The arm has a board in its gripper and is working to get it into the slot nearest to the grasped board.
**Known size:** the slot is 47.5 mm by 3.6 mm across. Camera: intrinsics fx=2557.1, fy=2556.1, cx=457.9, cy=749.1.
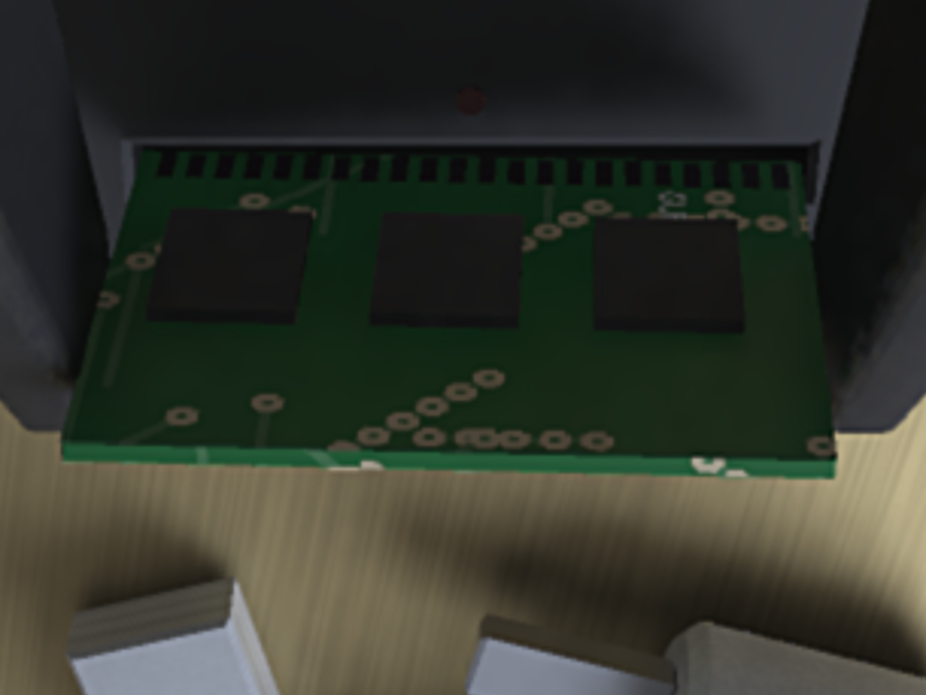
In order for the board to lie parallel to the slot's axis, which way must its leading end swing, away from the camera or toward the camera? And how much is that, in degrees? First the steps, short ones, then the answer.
If it were straight, the board would be seen about 23° from end-on
It's seen about 28° from end-on
Its back end leans 28 - 23 = 5° away from the camera, so its leading end points toward the camera
=> 5° away
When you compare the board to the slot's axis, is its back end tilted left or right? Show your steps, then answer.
Leading end at (470, 166)
30 mm back along its center line: (451, 402)
If it were straight, that would be at (471, 369)
The difference has a component of 20.5 px left
At about 16.63 px/mm, that's 20.5 / 16.63 = 1.2 mm
Its back end leans asin(1.2 / 30) = 2° that way, so its leading end points right
=> Left
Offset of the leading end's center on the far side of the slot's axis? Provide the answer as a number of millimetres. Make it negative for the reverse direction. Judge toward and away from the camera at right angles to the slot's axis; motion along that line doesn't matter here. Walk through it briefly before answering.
Leading end at (470, 166), slot at (470, 171)
Gap along the axis ≈ 2.0 mm
Pushed straight in, it lands at (470, 154)
Its miss has a component of 17.6 px toward the camera
Scale that way ≈ 13.43 px/mm
Offset = 17.6 / 13.43 = 1.3 mm
=> -1.3
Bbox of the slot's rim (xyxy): [130, 147, 810, 196]
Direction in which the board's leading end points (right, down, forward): [0.04, -0.65, 0.76]
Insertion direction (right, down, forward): [0.00, -0.59, 0.81]
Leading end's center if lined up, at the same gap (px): (470, 183)
